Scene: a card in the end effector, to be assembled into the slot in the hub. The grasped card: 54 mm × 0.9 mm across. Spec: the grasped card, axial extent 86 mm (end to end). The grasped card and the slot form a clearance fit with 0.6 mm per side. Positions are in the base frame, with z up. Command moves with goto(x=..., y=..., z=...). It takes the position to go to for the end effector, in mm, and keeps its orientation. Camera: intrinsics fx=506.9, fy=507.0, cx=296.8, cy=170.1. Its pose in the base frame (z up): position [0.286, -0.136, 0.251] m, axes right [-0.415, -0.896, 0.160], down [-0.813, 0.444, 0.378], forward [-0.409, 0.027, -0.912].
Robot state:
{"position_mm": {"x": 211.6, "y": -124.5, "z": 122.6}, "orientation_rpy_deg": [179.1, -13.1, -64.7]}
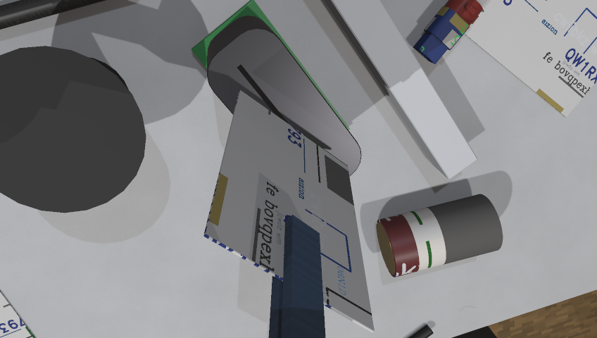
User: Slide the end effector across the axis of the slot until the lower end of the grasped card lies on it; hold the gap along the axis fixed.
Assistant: goto(x=215.1, y=-121.4, z=122.6)
